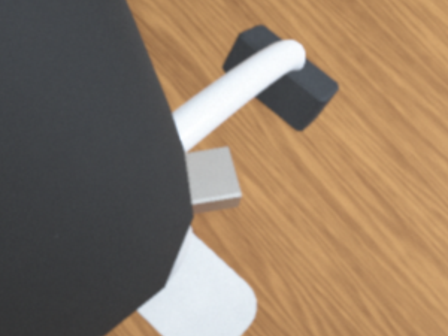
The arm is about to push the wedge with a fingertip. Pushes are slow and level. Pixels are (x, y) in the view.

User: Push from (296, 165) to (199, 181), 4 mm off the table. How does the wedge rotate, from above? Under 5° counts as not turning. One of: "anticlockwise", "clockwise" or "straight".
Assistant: anticlockwise
